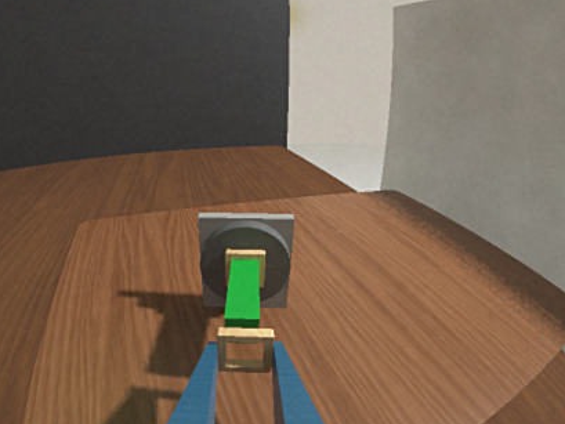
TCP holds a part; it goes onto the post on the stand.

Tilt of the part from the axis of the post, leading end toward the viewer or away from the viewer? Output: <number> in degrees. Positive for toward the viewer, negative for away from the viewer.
0.0
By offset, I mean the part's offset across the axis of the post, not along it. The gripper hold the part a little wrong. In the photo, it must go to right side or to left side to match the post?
Left side
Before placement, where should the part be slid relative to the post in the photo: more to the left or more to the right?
It should be slid more to the left.
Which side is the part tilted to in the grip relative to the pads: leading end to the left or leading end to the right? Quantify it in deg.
Hard to tell from this view: probably between 19.0 degrees left and 10.0 degrees right. A closer look or another angle would help.
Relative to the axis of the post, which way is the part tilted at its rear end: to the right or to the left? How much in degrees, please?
0.0 degrees
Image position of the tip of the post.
(241, 331)
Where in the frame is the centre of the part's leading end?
(245, 347)
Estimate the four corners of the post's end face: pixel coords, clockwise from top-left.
(224, 318), (259, 319), (258, 343), (225, 342)
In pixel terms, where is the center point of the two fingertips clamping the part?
(245, 349)
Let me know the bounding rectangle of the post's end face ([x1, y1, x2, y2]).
[224, 318, 259, 343]
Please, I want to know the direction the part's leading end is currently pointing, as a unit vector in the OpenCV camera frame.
[0.05, -0.43, 0.90]
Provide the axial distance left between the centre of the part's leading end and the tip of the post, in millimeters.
9 mm
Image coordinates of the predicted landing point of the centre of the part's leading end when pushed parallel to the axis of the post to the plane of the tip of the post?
(245, 331)
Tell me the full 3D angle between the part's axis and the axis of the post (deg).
0.0 degrees
